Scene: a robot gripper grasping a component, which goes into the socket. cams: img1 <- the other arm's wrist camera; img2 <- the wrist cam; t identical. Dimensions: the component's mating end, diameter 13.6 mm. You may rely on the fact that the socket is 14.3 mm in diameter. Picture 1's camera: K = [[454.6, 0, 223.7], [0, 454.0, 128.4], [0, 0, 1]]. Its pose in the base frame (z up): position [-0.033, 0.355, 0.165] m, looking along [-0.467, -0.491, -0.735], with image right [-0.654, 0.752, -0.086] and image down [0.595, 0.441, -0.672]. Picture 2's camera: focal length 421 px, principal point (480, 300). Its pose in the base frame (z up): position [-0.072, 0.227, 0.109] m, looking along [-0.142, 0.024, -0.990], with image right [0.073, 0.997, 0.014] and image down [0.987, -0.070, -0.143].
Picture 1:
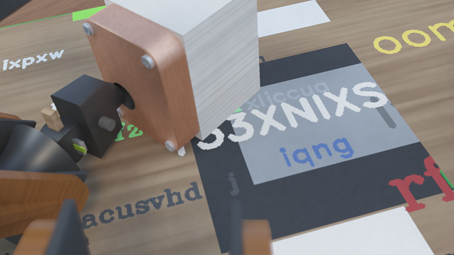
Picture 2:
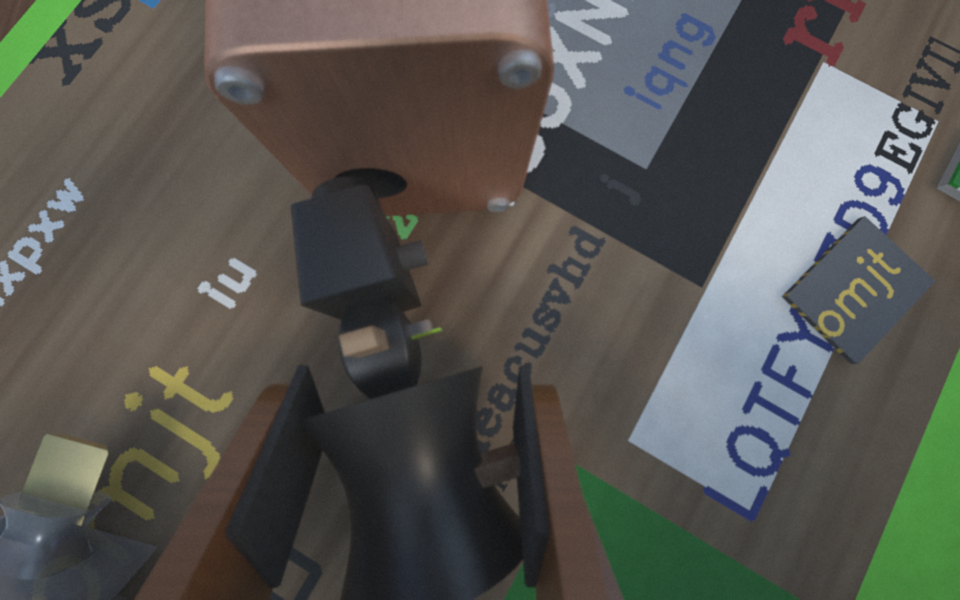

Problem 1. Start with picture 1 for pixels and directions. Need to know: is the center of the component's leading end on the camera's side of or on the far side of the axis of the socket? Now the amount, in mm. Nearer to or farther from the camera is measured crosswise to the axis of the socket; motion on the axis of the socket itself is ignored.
Far side, 3.8 mm
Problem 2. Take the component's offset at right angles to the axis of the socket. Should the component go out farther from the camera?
No
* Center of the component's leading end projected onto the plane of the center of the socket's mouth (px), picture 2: (343, 185)
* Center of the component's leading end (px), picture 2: (343, 191)
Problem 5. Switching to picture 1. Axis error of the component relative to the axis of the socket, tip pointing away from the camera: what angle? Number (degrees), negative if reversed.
9.5
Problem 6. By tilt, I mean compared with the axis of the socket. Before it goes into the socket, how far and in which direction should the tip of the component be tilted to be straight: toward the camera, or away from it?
9.5° toward the camera
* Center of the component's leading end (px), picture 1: (113, 92)
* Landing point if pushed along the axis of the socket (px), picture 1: (115, 90)
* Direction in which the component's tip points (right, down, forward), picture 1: [0.48, -0.66, 0.57]
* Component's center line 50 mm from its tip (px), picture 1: (38, 167)
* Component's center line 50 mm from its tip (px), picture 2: (402, 422)
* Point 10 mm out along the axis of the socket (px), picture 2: (372, 228)
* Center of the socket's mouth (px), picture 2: (370, 184)
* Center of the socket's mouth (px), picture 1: (123, 96)
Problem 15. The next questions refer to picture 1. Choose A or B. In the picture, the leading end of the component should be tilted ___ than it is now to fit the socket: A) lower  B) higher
A
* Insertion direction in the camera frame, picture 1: [0.65, -0.59, 0.47]
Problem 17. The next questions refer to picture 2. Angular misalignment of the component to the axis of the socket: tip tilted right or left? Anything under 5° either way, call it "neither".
Left
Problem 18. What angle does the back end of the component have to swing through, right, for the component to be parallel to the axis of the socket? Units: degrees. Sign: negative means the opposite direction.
-11.6
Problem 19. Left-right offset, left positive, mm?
5.7 mm
